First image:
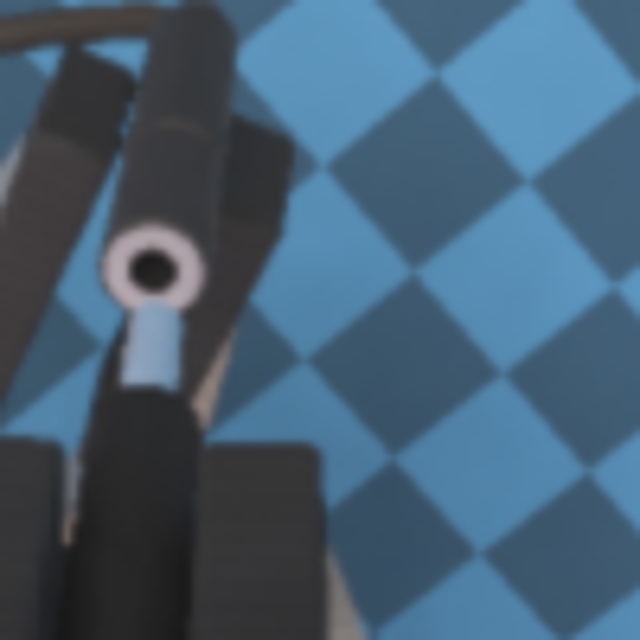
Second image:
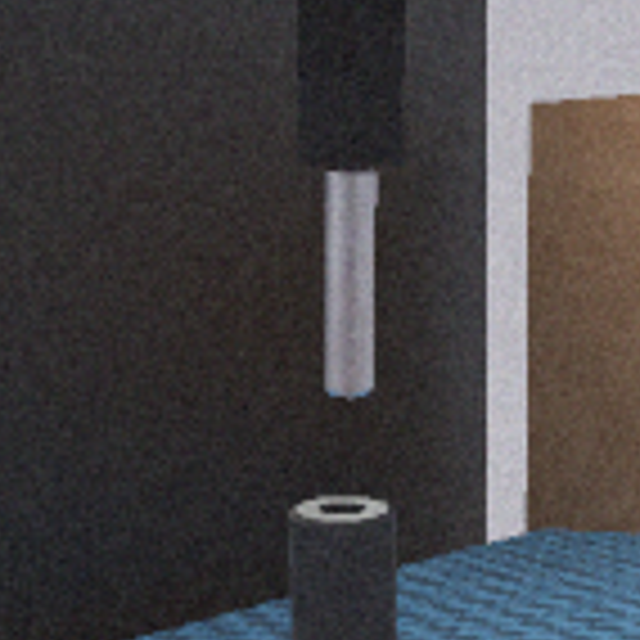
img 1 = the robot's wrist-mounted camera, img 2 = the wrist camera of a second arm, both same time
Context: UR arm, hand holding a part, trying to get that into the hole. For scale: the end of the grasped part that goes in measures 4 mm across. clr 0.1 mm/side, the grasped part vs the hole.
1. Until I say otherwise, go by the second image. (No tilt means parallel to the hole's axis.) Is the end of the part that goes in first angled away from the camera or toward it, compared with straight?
toward
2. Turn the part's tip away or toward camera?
away
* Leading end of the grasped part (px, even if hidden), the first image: (155, 321)
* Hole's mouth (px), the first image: (153, 271)
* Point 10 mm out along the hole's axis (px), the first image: (142, 329)
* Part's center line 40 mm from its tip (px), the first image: (127, 610)
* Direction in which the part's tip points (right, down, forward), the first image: [-0.01, -0.46, 0.89]
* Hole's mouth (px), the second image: (341, 508)
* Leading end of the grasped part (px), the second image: (348, 395)
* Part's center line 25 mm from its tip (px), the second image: (350, 68)
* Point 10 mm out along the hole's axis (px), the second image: (339, 389)
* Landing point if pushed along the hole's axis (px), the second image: (350, 506)
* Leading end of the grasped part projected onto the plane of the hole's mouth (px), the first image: (164, 267)
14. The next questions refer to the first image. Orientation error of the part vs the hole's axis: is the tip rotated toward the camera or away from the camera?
Away
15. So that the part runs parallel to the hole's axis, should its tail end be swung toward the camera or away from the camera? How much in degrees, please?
Away, 2°
